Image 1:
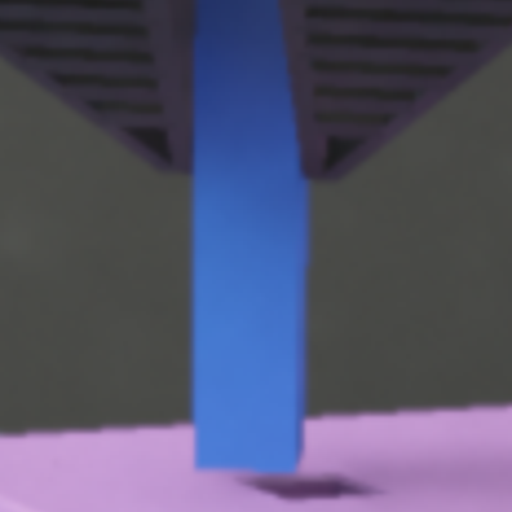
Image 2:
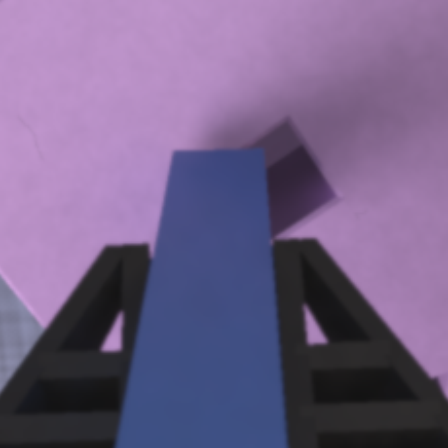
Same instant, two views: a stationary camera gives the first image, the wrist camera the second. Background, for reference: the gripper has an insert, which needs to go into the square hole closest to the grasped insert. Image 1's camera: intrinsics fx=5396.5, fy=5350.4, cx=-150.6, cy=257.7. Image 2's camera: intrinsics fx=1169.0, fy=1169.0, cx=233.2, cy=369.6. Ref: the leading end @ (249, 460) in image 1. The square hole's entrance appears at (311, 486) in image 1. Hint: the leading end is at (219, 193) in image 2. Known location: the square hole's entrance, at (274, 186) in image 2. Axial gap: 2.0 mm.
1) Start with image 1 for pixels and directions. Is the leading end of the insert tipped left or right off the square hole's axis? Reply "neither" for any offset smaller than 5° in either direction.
neither
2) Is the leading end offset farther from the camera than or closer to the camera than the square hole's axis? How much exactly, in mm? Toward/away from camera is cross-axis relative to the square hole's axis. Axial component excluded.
Farther, 0.4 mm
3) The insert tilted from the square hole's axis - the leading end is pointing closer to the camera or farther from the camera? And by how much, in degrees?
Farther, 2°
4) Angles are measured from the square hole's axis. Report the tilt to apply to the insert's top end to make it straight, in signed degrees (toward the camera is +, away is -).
-2°
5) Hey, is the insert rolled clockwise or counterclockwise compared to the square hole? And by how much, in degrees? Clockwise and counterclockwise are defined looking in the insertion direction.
Clockwise, 33°
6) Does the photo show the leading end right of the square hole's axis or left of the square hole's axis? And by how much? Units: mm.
Left, 5.1 mm
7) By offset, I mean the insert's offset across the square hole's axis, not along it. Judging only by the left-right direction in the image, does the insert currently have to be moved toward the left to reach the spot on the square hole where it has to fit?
No
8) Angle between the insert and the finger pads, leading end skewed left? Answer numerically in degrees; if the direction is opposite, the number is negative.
-2
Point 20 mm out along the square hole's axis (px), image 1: (319, 247)
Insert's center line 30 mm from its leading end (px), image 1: (251, 101)
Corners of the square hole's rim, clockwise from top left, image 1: (239, 480), (333, 474), (383, 493), (289, 499)
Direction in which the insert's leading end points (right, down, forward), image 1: [0.01, 0.98, 0.18]
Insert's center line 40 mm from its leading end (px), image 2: (210, 385)
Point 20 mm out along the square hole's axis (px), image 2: (287, 251)
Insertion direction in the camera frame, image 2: [-0.02, -0.40, 0.92]
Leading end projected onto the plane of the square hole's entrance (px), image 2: (219, 188)
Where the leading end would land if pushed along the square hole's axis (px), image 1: (248, 483)
